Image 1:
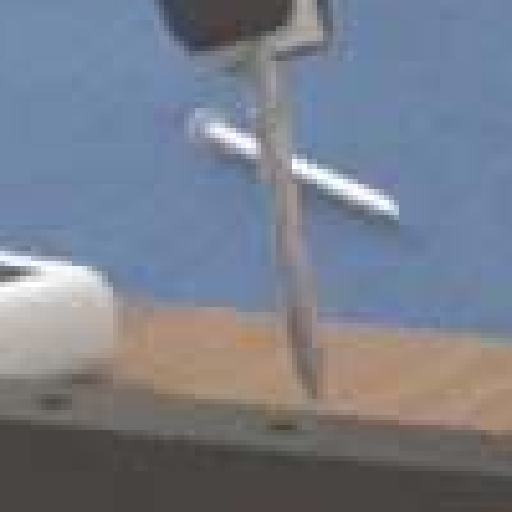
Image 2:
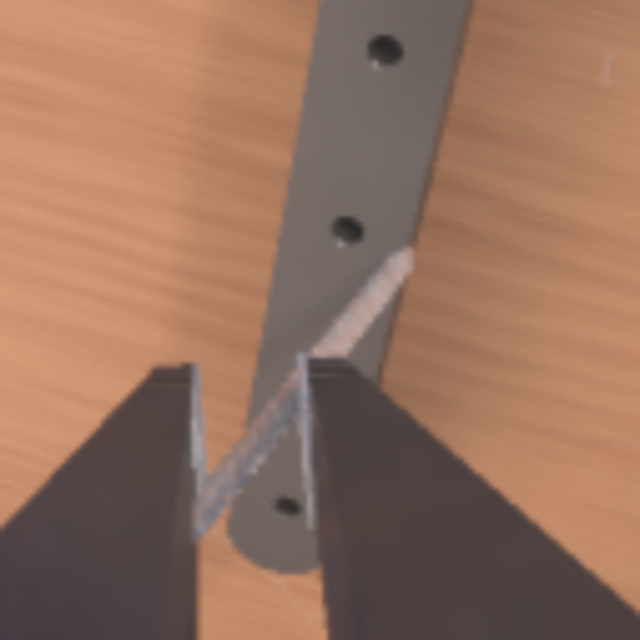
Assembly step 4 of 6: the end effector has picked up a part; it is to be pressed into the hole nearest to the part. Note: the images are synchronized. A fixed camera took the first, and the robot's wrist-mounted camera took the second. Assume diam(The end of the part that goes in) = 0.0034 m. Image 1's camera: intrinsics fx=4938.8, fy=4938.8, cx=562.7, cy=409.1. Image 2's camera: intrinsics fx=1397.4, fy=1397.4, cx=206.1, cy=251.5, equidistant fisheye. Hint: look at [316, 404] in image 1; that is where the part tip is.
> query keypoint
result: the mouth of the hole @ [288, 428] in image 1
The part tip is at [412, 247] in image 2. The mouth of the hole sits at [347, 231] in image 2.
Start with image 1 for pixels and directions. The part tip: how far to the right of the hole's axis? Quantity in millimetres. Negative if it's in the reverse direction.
+3.0
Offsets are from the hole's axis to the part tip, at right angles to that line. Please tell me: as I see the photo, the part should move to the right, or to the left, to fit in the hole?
To the left
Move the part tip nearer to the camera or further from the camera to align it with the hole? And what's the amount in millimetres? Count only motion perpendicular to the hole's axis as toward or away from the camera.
Nearer, 8.5 mm
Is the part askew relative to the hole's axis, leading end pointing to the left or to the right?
Right
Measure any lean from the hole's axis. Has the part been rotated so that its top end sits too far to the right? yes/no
no
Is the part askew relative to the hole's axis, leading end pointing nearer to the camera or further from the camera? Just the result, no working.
Further
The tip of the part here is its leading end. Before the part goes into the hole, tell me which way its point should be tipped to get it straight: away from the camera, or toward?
Toward
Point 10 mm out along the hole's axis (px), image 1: [288, 337]
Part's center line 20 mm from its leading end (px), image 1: [287, 233]
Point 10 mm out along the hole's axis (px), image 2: [331, 274]
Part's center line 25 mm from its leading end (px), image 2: [342, 336]
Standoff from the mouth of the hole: 0.6 mm
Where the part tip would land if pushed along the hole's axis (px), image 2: [413, 245]
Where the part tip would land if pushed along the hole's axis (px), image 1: [315, 409]
